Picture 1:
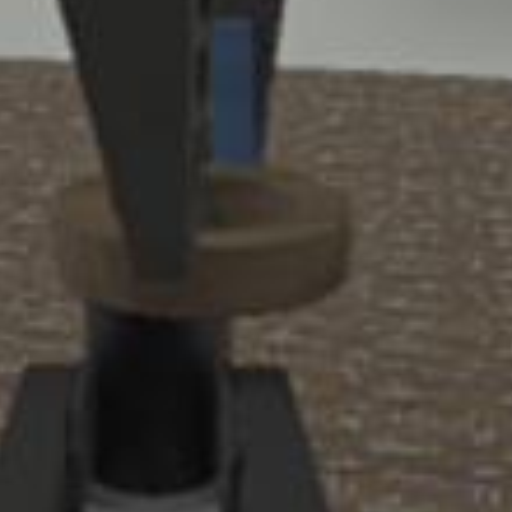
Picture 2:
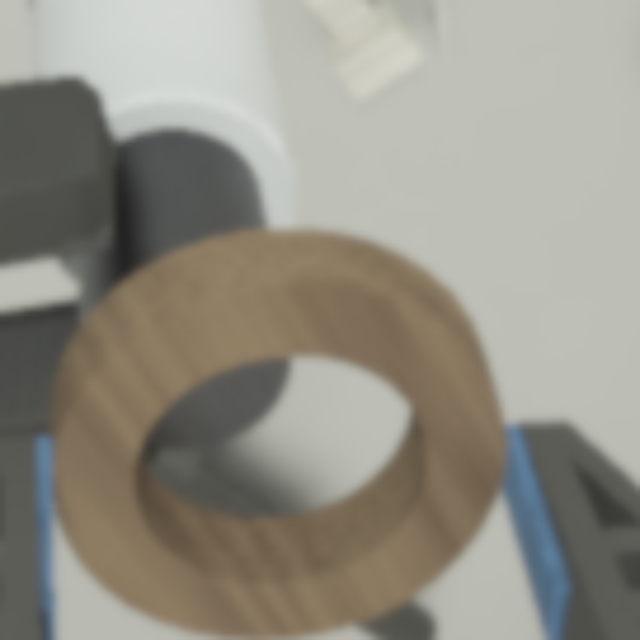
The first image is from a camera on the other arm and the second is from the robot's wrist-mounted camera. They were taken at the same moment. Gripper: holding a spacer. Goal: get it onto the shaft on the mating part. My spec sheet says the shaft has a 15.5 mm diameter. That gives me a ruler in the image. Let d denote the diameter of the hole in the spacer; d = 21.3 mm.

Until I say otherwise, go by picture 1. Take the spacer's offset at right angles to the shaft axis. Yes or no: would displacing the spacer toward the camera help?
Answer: Yes
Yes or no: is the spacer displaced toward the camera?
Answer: No
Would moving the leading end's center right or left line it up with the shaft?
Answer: left
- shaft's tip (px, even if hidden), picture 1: [153, 284]
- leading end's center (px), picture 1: [202, 267]
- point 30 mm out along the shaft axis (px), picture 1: [153, 11]
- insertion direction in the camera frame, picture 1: [0.00, 0.92, 0.39]
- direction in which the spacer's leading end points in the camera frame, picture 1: [0.00, 0.92, 0.39]
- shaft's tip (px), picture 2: [187, 367]
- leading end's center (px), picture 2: [270, 410]
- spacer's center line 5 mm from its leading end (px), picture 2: [277, 451]
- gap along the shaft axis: 0 mm
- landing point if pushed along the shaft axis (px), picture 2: [270, 408]
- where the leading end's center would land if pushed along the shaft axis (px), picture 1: [202, 269]
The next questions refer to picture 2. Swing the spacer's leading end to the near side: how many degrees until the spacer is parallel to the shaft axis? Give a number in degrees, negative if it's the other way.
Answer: 0
